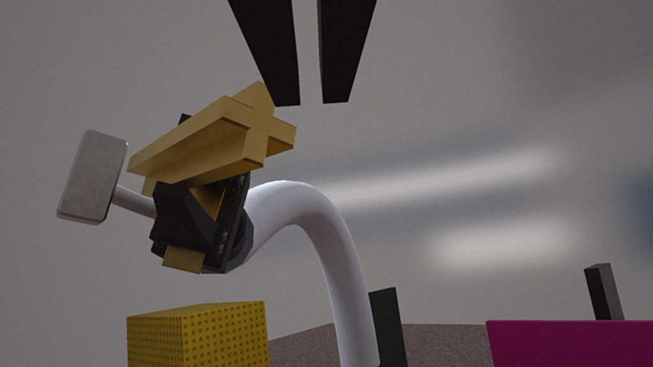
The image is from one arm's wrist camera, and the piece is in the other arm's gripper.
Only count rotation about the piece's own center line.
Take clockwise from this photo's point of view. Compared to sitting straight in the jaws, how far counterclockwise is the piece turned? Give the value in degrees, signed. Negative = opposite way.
+5
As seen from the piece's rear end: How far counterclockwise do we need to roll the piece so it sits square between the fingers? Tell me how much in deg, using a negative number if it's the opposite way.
+5
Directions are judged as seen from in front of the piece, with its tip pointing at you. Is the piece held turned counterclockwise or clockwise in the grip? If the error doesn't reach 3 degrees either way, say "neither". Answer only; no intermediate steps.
Counterclockwise
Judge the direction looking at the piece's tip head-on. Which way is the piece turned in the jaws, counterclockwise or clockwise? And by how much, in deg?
Counterclockwise, 5 degrees
